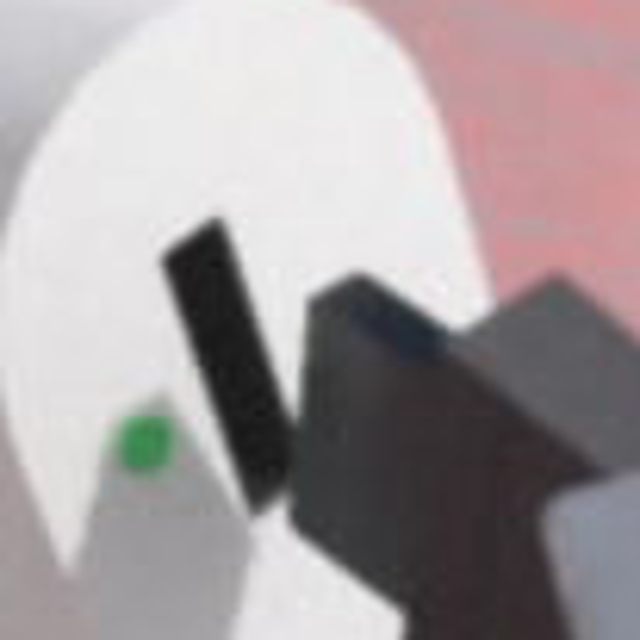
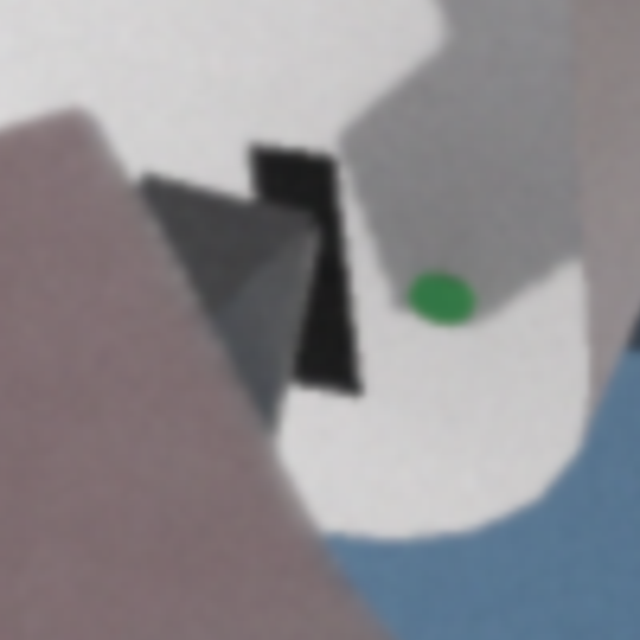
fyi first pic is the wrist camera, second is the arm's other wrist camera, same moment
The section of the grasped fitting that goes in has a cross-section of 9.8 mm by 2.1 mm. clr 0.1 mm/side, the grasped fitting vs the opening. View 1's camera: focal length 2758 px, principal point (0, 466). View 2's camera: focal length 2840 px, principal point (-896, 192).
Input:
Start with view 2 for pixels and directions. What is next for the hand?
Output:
Tilt the grasped fitting's rear end 8° right and 19° farther from the camera, pivoting on its tip. Roll it 8° counterclockwise, as seen from its rear end. Then slide it straight in.
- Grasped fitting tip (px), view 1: (318, 399)
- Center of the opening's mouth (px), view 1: (237, 370)
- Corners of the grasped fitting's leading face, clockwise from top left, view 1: (305, 297), (352, 269), (329, 493), (285, 521)
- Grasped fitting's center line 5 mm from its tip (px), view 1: (437, 484)
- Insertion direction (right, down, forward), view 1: [-0.58, -0.26, 0.78]
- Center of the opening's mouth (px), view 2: (306, 273)
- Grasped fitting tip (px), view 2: (262, 351)
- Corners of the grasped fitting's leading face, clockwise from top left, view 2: (255, 210), (319, 227), (269, 488), (208, 468)
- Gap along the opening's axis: 4 mm
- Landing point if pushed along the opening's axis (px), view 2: (305, 273)
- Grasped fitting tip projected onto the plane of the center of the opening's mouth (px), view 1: (237, 370)
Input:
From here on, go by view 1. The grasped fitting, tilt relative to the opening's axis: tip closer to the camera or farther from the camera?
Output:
Closer
